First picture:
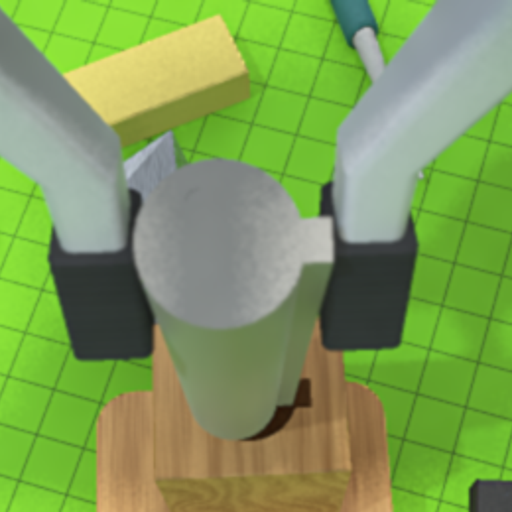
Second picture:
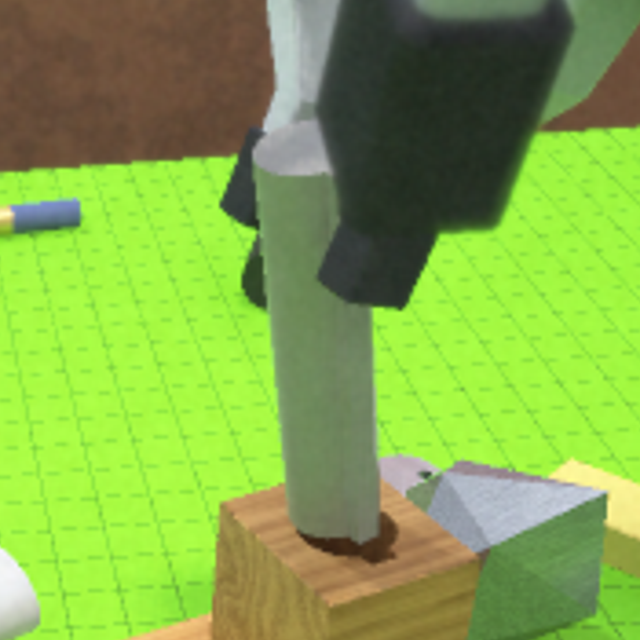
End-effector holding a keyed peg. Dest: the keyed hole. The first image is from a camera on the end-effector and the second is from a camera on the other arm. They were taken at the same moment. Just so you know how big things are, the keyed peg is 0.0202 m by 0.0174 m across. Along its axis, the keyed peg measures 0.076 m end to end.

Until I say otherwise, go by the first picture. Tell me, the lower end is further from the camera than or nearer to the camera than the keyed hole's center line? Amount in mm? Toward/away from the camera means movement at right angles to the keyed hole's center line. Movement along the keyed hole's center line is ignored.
nearer, 0.9 mm
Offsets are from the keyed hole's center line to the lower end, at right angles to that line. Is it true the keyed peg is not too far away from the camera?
Yes
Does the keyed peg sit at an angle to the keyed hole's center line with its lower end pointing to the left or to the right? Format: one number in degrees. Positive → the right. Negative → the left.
-1
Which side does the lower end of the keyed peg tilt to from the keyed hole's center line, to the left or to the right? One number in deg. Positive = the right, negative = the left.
-1
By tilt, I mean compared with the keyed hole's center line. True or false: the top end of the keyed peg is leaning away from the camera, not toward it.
False
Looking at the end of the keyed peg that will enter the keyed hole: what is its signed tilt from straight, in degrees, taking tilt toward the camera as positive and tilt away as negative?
-12°
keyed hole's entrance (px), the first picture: [249, 395]
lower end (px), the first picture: [232, 395]
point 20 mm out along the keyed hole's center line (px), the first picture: [245, 350]
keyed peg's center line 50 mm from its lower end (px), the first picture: [226, 319]
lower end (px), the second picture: [333, 507]
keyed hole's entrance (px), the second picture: [346, 528]
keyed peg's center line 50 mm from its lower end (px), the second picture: [318, 286]
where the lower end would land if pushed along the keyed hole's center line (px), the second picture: [332, 521]
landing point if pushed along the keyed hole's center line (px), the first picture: [233, 401]
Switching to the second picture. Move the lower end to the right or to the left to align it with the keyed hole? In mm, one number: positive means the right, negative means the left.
2.8
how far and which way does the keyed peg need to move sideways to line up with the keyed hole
2.8 mm right
